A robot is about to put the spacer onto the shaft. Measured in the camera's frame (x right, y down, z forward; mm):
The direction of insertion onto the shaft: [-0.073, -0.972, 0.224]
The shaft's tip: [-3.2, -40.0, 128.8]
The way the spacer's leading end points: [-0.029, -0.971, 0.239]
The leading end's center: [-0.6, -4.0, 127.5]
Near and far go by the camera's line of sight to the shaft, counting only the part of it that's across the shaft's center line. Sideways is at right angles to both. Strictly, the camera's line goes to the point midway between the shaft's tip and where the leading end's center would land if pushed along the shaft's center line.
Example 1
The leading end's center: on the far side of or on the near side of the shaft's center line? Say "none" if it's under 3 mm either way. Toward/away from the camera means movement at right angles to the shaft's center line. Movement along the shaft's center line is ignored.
far side
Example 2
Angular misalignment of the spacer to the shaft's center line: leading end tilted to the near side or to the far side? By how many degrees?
far side, 1°
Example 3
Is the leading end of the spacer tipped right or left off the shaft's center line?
right
